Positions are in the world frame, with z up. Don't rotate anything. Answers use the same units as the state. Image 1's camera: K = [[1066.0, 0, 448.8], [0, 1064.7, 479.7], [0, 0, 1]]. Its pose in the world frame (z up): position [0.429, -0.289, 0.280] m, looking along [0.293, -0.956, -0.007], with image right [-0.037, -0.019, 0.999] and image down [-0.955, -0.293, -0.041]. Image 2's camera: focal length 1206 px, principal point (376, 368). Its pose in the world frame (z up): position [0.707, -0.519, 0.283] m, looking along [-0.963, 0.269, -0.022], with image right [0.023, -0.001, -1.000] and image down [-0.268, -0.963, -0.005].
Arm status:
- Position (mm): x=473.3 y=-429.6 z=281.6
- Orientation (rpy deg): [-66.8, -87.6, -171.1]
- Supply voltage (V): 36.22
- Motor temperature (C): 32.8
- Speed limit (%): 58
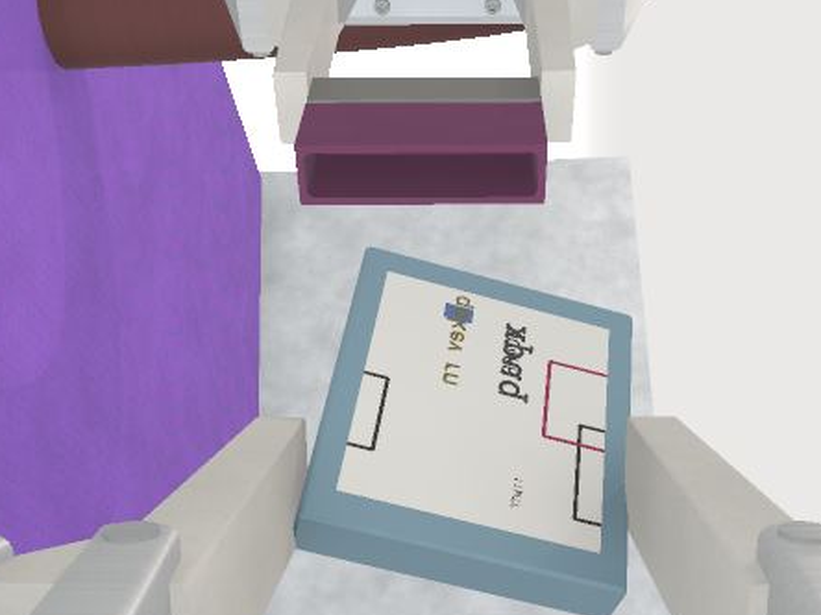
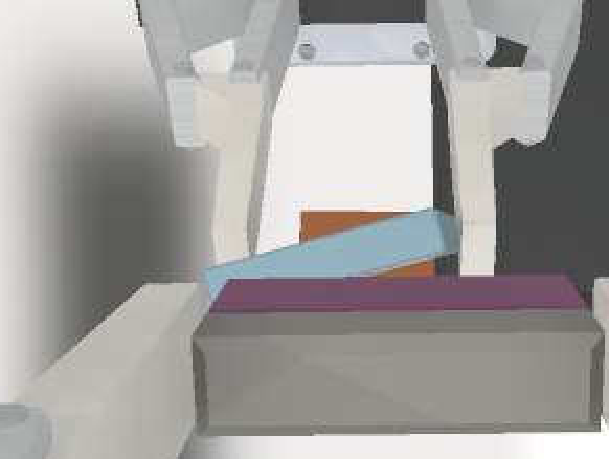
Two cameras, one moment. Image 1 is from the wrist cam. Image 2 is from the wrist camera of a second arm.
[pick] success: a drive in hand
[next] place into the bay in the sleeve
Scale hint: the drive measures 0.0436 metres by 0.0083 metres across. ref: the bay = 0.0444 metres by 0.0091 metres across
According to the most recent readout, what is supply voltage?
36.22 V
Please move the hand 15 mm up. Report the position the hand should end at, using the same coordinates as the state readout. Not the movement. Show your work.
Now at x=473.3 y=-429.6 z=281.6
Move by x=0.0 y=0.0 z=15.0
x: 473.3 + 0.0 = 473.3
y: -429.6 + 0.0 = -429.6
z: 281.6 + 15.0 = 296.6
Answer: x=473.3 y=-429.6 z=296.6
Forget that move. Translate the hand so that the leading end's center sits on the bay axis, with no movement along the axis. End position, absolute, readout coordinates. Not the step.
x=473.7 y=-429.7 z=268.5
